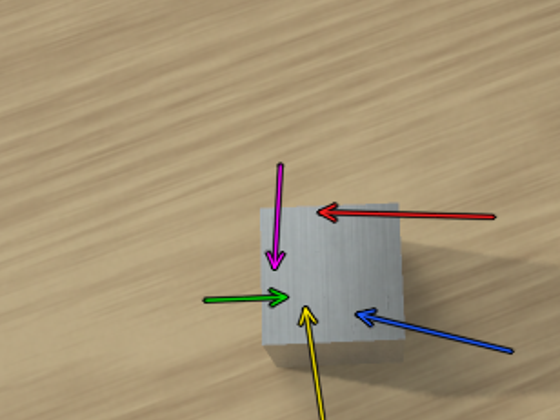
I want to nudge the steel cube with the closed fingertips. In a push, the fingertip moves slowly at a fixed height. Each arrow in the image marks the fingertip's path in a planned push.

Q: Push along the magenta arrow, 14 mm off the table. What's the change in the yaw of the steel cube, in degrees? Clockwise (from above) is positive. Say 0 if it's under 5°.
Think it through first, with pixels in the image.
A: The push goes from [280, 165] to [274, 267].
In the image, it goes mostly down.
The center of mass is at [335, 288].
The push's line passes left of the center of mass.
Pushing down, left of the center of mass, turns it counterclockwise.
Answer: -41
